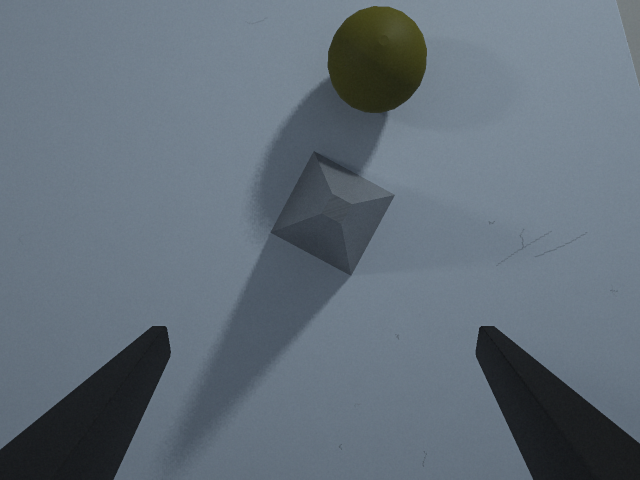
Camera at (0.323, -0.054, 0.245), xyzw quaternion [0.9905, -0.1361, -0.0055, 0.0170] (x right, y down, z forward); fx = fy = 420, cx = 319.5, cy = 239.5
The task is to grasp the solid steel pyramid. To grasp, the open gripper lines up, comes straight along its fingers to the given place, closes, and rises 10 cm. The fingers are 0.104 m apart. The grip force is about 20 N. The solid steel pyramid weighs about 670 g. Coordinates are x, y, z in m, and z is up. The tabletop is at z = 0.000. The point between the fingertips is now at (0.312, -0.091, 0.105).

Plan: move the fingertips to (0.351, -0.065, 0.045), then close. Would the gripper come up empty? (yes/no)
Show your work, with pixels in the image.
Open fingertips: (276, 232) and (495, 232)
Their height above the table: 0.045 m
Way in: clear.
The fingers overlap it by 0.017 m from their tips.
They meet a corner or a slope.
That's too steep for friction to hold.
Answer: yes
